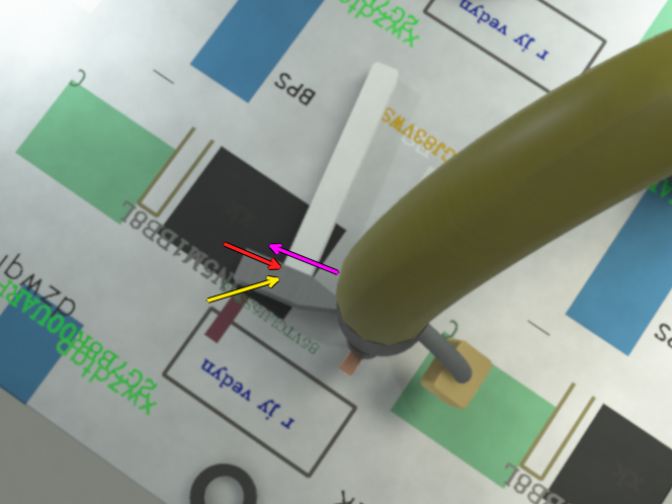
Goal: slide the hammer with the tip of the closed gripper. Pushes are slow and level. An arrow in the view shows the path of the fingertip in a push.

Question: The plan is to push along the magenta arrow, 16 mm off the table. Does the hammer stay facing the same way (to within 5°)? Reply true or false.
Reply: false
